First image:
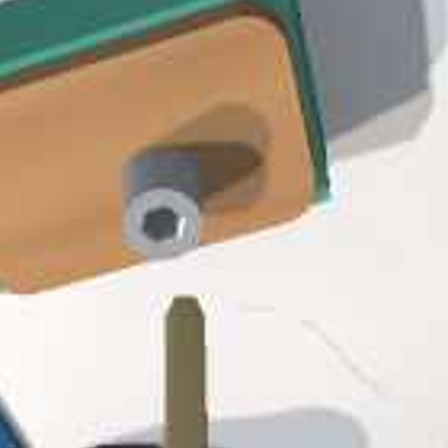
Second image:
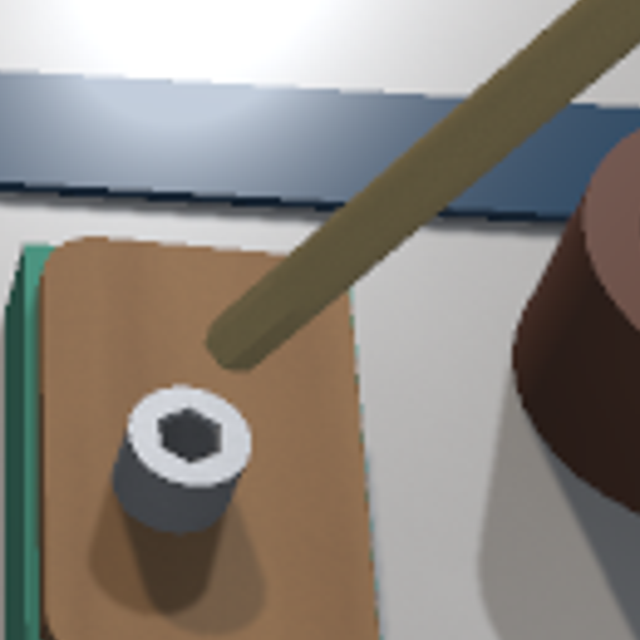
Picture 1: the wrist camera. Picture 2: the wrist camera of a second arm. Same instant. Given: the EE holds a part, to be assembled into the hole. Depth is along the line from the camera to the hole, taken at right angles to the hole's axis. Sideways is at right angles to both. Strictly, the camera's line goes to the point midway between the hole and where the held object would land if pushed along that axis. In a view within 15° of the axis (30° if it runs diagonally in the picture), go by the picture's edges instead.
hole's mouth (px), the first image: (162, 225)
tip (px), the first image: (185, 313)
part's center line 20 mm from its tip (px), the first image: (185, 388)
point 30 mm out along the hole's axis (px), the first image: (173, 408)
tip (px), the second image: (227, 349)
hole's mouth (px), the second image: (190, 435)
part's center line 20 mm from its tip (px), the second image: (376, 221)
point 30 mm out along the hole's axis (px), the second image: (276, 211)
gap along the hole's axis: 15 mm
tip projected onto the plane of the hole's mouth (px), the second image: (186, 455)
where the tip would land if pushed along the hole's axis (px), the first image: (179, 223)
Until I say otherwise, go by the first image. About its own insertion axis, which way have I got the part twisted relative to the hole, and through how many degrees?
Clockwise, through 17 degrees.
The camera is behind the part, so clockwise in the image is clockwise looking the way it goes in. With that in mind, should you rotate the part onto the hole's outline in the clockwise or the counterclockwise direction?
Rotate it in the counterclockwise direction.
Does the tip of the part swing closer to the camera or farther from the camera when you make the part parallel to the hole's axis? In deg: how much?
21° closer
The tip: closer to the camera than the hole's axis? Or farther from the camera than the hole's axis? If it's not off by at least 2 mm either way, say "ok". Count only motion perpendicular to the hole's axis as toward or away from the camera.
ok
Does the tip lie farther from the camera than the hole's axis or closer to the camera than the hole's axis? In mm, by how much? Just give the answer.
0 mm
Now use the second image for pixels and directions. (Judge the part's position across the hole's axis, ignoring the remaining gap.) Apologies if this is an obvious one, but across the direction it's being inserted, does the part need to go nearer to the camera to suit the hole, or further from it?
further
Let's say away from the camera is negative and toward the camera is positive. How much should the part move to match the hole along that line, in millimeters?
-2 mm
